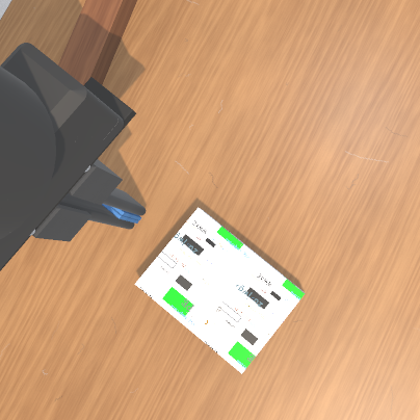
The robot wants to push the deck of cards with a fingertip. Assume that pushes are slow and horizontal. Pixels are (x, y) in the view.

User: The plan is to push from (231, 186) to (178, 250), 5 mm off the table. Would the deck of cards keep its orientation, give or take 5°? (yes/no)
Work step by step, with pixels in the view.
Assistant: In the view, it goes mostly down.
The center of mass is at (221, 288).
The push's line passes left of the center of mass.
Pushing down, left of the center of mass, turns it counterclockwise.
Answer: no
